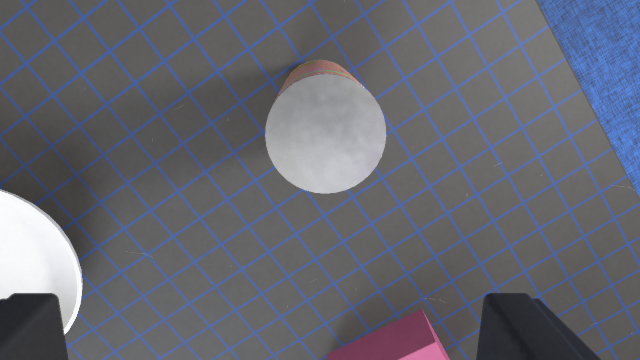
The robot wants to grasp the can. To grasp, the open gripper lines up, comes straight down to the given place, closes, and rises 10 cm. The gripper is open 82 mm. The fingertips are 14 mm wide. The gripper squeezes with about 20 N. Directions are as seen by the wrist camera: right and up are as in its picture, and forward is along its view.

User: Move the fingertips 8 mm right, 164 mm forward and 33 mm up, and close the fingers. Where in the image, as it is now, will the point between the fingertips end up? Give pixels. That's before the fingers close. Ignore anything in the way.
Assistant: [318, 173]

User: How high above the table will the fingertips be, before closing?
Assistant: 91 mm

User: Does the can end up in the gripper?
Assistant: No.

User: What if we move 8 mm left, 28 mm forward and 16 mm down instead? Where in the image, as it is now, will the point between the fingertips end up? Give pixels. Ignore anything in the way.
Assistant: [255, 357]
